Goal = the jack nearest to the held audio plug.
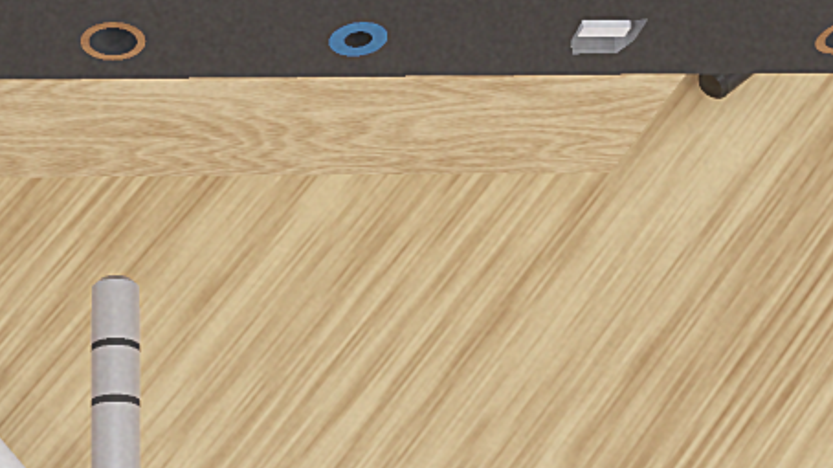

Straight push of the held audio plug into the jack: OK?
No. Shift the held audio plug 0.16 cm toward the viewer. Then push it straight in.
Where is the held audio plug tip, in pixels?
(115, 281)
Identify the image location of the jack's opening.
(113, 41)
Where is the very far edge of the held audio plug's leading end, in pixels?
(115, 288)
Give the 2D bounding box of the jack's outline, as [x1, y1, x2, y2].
[88, 27, 137, 55]
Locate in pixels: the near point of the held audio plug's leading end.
(115, 274)
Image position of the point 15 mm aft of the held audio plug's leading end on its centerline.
(115, 390)
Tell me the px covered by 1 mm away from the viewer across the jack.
4.2
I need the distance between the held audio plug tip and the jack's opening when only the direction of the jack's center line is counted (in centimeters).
3.50
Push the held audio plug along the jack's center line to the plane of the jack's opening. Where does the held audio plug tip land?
(115, 48)
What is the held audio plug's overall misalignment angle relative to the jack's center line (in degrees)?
0
